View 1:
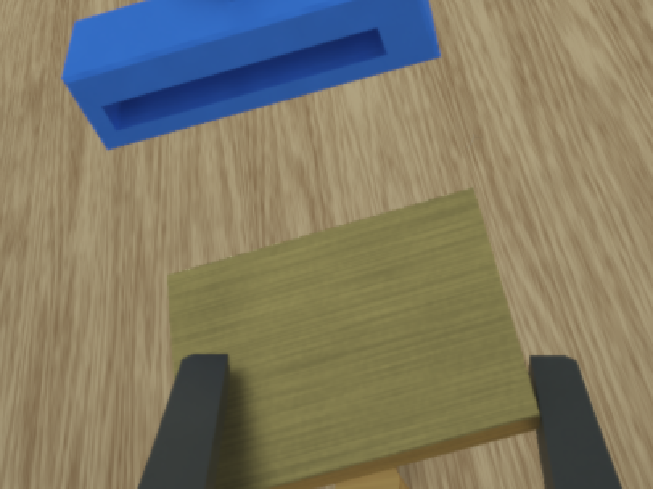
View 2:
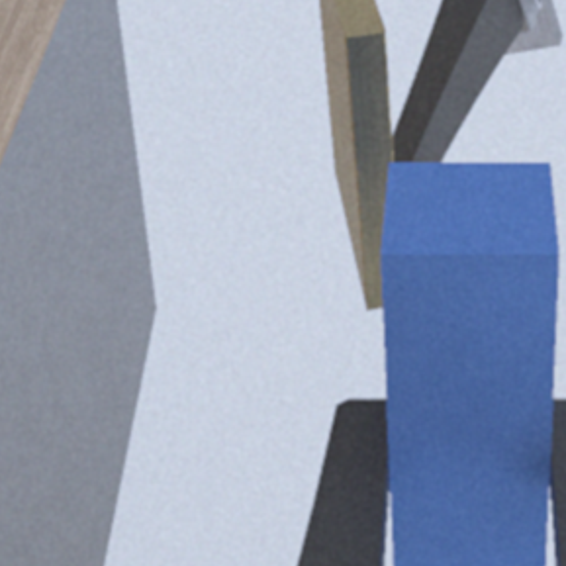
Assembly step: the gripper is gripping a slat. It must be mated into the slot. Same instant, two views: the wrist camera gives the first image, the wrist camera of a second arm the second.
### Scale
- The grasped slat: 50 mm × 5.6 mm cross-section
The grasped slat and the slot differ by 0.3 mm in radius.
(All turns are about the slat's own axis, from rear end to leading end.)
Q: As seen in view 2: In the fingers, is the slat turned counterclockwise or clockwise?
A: clockwise
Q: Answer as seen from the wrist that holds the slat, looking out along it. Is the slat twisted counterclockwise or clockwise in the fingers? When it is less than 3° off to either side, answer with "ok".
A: counterclockwise
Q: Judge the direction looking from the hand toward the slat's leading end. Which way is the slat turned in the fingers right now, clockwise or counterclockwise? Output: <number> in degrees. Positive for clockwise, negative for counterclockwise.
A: -13
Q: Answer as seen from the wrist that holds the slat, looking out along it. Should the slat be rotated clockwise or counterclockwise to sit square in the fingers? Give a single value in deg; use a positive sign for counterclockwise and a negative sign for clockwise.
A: -13
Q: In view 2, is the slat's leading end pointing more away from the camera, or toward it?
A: toward
